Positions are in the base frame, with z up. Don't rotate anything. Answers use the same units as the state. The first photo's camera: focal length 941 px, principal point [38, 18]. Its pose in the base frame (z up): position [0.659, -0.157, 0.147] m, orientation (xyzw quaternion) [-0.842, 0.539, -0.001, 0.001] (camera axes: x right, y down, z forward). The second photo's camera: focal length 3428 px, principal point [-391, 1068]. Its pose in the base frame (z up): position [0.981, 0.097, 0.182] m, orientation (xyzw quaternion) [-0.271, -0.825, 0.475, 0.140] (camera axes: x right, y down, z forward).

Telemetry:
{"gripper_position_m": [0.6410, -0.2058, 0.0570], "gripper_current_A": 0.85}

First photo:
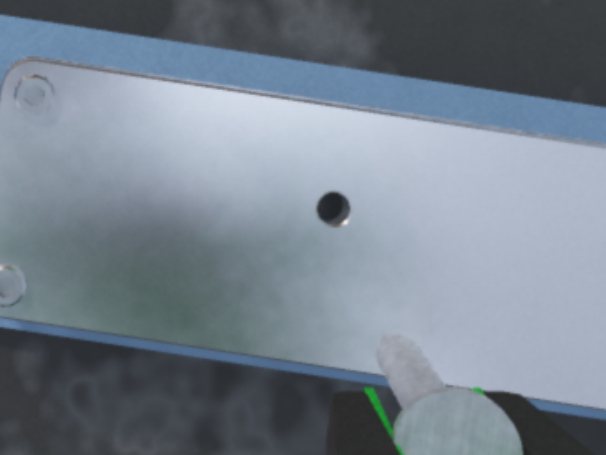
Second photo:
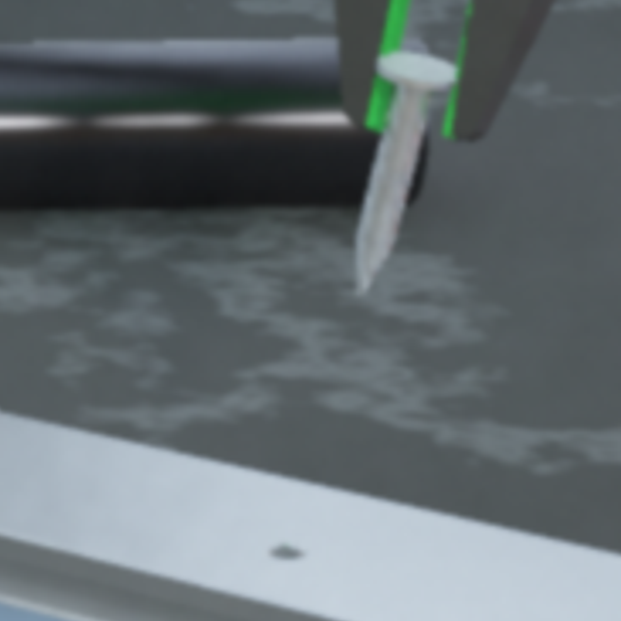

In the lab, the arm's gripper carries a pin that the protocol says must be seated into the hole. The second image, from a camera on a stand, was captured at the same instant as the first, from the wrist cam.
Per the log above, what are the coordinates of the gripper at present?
[0.6410, -0.2058, 0.0570]

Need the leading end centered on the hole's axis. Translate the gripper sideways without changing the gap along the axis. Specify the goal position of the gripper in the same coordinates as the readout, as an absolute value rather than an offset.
[0.6503, -0.2067, 0.0570]

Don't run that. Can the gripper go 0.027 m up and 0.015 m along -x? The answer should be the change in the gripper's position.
[-0.0150, 0.0000, 0.0270]
